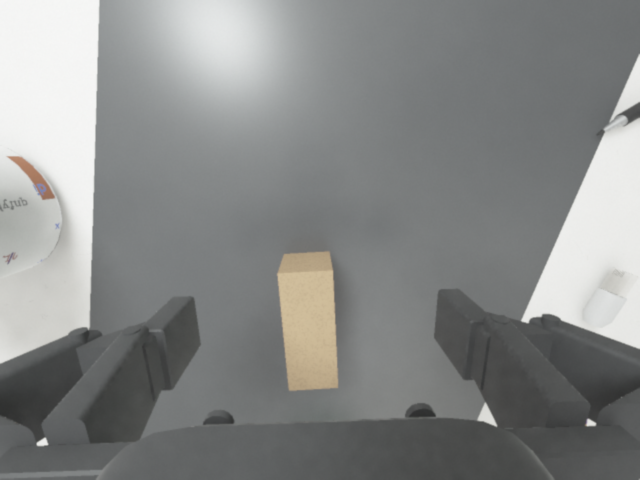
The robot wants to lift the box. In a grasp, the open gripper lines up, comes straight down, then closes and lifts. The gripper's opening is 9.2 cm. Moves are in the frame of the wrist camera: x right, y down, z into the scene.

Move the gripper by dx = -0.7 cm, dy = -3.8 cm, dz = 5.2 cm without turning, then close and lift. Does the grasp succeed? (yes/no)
no

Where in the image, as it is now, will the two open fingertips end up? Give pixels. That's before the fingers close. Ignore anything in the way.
(224, 228) and (385, 224)

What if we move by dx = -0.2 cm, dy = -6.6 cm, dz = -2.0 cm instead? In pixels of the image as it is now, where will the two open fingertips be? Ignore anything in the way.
(167, 131) and (454, 125)

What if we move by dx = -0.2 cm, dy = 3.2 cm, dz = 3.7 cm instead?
(224, 363) and (401, 358)

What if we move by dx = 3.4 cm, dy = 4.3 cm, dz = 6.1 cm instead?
(297, 364) and (449, 359)

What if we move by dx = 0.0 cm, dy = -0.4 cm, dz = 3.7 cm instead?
(228, 293) and (406, 288)

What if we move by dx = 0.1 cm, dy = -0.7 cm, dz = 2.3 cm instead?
(221, 292) and (418, 286)

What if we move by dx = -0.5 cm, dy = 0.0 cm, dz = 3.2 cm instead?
(215, 303) and (399, 298)
